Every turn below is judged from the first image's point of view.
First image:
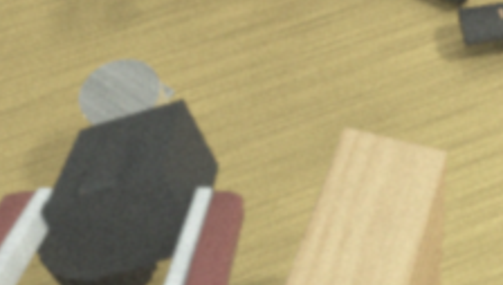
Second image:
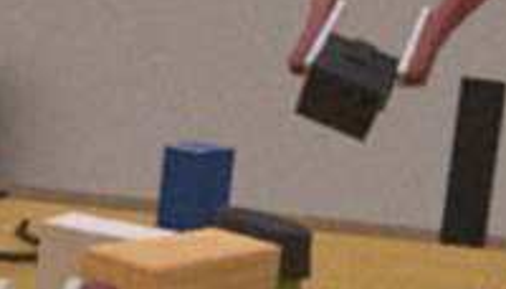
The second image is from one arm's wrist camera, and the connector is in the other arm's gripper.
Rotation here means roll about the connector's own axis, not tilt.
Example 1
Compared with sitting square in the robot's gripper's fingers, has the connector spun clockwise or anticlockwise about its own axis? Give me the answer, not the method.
Anticlockwise
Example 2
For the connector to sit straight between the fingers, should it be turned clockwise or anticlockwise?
Clockwise
